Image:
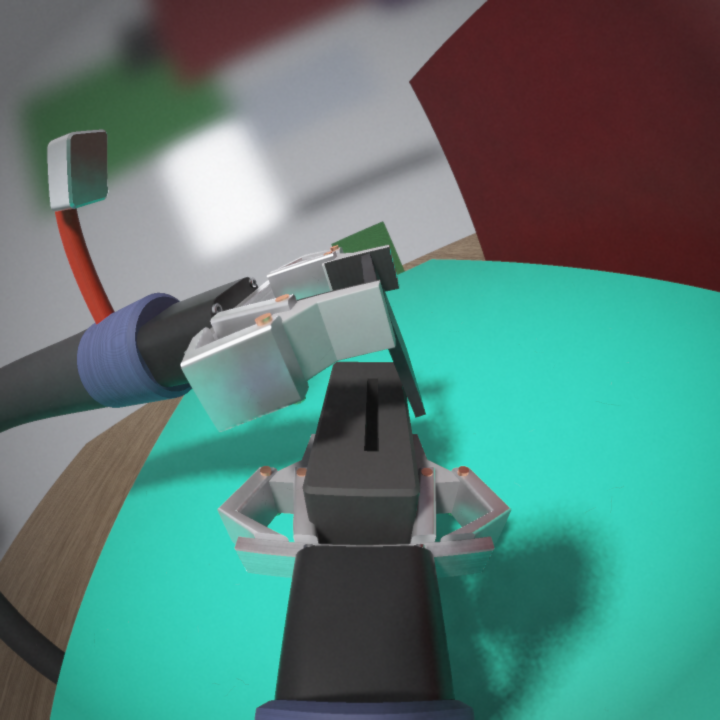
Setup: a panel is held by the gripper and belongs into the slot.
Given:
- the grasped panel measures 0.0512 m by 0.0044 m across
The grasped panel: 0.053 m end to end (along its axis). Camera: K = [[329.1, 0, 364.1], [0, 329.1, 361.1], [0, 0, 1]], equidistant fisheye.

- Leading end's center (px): (410, 378)
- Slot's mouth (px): (372, 409)
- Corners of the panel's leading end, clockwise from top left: (398, 351), (407, 348), (426, 414), (415, 418)
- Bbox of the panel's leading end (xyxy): [398, 348, 426, 418]
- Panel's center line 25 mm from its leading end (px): (393, 332)
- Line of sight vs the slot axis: 56 degrees
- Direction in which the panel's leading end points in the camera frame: [0.36, 0.78, 0.50]
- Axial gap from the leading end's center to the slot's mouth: 4.2 mm
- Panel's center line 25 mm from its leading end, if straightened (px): (414, 326)
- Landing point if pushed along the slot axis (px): (410, 386)

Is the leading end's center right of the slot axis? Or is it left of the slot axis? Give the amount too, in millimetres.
15.8 mm right

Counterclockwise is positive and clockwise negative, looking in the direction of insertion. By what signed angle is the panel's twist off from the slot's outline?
+3°

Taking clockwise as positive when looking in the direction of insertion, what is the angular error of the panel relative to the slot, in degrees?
-3°

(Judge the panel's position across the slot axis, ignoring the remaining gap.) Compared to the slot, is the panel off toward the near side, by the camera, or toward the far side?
Toward the far side, 19.6 mm.

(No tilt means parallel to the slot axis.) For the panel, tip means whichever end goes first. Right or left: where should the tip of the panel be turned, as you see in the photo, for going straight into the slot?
left

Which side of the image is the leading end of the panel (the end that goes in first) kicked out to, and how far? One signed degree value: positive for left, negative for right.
-20°

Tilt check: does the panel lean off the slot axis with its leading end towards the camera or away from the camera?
Away

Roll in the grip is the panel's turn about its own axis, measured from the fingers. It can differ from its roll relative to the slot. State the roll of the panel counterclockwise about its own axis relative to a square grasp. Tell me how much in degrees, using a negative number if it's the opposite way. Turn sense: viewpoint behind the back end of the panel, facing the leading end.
8
